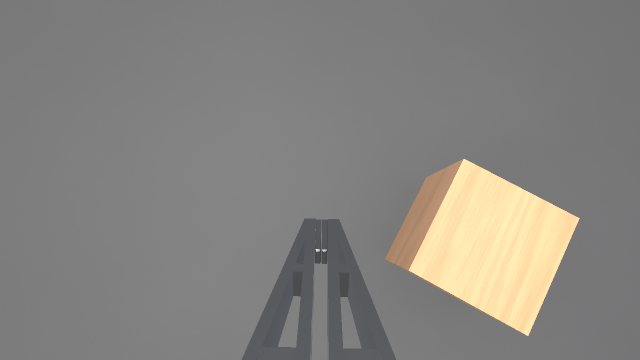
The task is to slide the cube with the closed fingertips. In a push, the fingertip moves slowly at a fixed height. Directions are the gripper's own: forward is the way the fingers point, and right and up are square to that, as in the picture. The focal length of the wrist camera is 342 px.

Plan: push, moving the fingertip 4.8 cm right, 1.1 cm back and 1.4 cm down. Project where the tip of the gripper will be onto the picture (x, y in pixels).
(466, 284)

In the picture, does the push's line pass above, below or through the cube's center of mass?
Below it

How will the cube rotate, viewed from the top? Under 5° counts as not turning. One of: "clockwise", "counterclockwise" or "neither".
counterclockwise

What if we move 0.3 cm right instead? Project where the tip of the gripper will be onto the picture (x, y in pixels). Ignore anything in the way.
(331, 225)

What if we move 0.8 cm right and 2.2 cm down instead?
(341, 273)

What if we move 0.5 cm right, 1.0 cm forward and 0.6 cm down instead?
(334, 223)
